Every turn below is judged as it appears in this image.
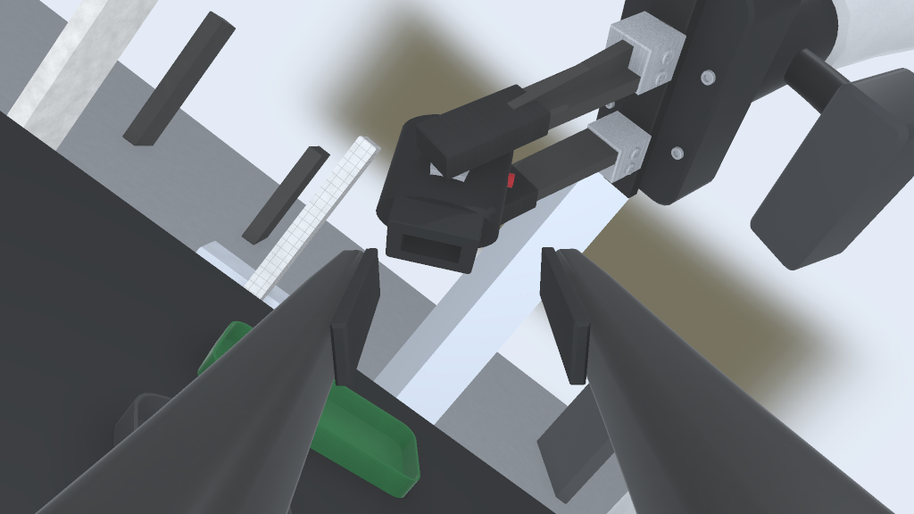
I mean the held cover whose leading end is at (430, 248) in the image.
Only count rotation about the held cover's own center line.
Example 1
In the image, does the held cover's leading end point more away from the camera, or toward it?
Toward

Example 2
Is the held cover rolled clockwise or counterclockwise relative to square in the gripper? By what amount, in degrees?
8 degrees clockwise
